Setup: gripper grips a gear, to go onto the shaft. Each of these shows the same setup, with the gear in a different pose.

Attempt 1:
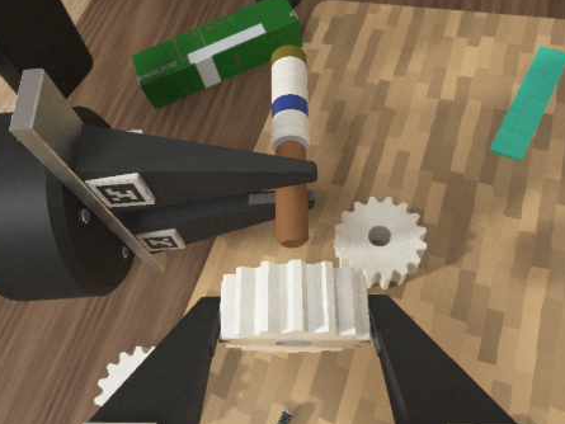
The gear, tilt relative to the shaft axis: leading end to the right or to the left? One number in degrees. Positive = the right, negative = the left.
0

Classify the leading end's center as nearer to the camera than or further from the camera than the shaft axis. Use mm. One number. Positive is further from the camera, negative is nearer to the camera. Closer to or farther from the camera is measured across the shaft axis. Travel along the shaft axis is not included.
0.1
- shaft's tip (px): x=292, y=244

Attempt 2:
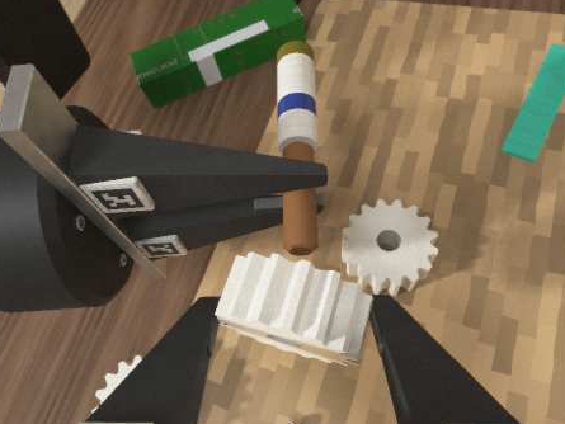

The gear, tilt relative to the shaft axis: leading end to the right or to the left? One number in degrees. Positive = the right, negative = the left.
18

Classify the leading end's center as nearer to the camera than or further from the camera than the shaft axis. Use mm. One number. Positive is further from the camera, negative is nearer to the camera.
7.0
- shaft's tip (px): x=301, y=251

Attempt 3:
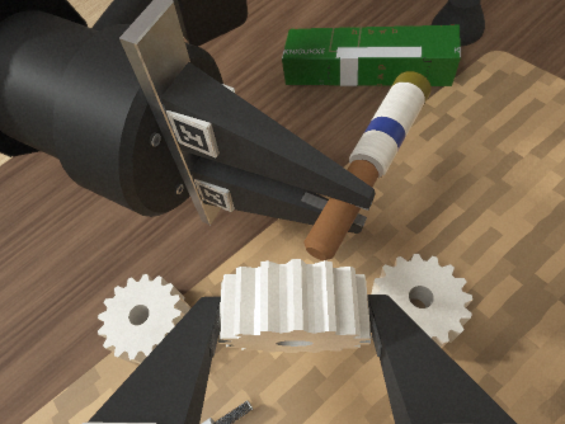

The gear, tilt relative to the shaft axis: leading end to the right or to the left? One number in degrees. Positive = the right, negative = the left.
-30

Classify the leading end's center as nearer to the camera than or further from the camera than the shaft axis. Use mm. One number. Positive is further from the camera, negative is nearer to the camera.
-0.1
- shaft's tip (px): x=316, y=253

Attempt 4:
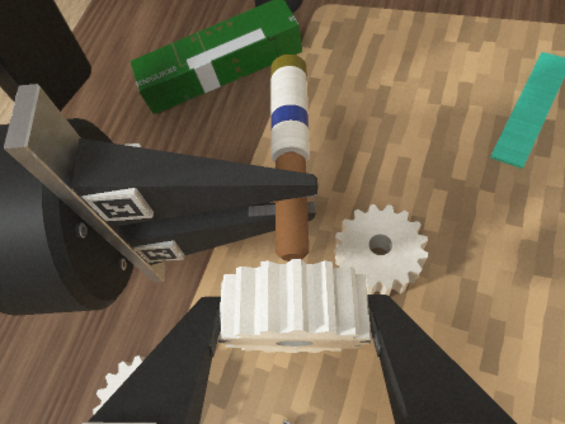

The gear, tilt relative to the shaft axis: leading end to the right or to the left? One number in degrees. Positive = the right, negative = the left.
0

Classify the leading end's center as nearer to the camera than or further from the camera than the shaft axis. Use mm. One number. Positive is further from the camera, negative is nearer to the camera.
0.0
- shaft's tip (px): x=292, y=257

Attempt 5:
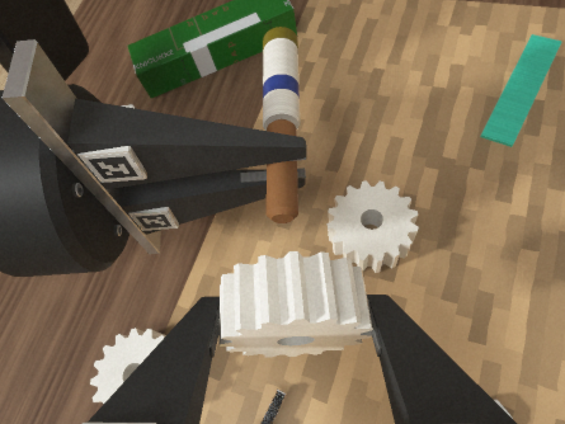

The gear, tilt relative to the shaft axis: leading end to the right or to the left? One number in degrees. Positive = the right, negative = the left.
-4

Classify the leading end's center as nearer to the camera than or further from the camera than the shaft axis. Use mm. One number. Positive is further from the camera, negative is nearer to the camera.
1.6
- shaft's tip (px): x=282, y=218

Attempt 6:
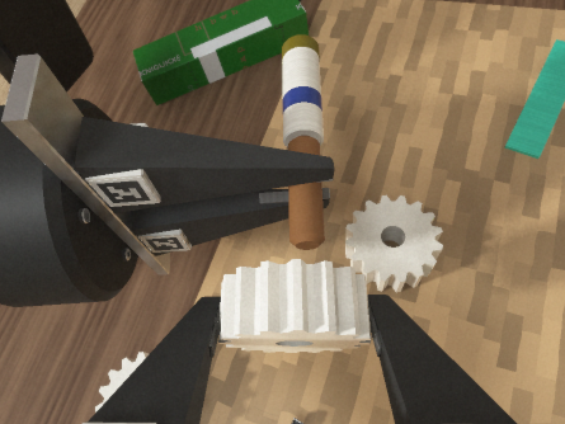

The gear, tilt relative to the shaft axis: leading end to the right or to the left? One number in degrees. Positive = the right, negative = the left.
0

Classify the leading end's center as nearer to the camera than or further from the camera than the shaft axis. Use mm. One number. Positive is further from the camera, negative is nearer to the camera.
8.3
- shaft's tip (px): x=307, y=245

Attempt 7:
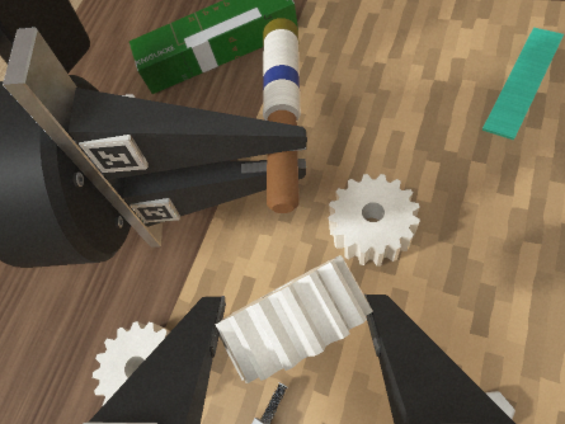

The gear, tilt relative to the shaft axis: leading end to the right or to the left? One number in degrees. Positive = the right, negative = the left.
-28

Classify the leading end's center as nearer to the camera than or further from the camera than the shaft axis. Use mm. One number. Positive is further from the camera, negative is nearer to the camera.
1.9
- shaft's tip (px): x=282, y=208
